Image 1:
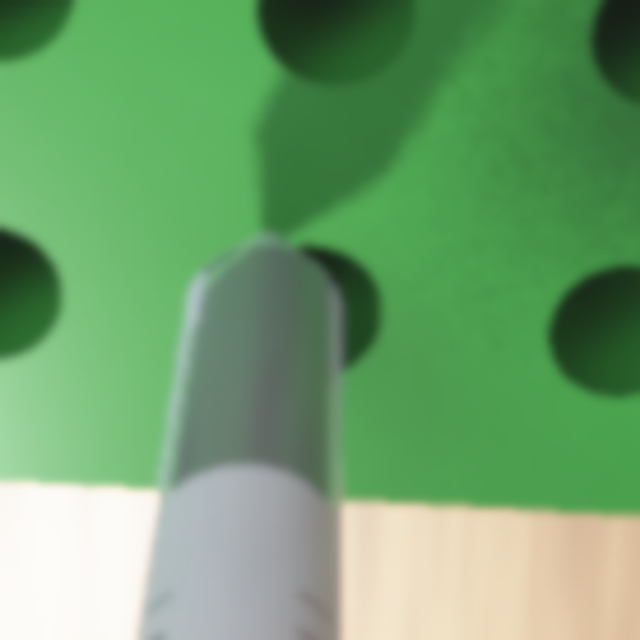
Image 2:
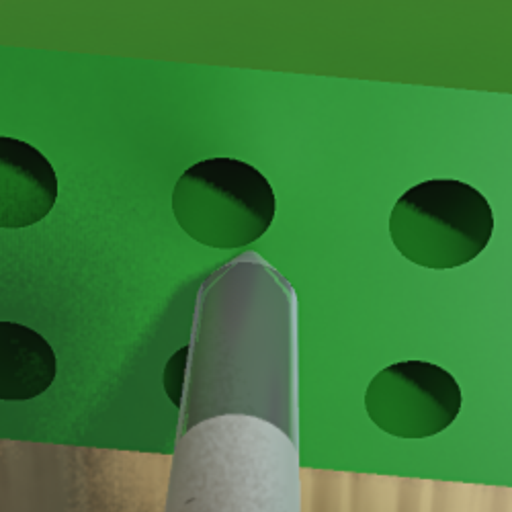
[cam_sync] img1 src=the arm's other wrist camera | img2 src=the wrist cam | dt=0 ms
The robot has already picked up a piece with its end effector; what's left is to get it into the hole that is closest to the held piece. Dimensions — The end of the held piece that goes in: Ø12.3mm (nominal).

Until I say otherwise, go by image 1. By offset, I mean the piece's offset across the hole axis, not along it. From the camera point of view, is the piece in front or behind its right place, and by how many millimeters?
In front, 7.3 mm

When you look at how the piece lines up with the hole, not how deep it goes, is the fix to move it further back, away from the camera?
Yes

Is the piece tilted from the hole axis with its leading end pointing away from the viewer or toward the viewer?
toward

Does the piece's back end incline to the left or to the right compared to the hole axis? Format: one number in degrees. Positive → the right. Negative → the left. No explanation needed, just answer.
-2

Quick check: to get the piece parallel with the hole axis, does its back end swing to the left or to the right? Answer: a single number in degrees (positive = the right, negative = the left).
2

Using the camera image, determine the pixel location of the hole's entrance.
x=308, y=313

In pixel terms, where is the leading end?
x=268, y=247

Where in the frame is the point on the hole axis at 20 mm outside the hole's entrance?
x=314, y=436

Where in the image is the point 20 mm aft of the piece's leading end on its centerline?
x=259, y=375

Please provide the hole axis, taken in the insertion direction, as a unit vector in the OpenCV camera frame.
[-0.04, -0.33, 0.94]

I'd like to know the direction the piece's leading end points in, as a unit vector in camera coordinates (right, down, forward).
[0.00, -0.37, 0.93]

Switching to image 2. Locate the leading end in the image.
x=249, y=261

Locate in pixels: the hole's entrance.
x=223, y=203

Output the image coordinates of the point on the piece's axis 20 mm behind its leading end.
x=243, y=349

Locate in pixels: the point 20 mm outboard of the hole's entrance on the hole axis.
x=207, y=291

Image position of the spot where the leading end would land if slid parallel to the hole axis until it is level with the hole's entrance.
x=250, y=253

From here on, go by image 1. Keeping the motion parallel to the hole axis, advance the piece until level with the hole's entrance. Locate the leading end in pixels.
x=268, y=238

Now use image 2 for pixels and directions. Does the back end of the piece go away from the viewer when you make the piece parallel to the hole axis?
yes

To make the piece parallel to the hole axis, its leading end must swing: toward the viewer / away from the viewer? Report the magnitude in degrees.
3 degrees toward

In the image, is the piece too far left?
No

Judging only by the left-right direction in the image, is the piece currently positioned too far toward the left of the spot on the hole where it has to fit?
No
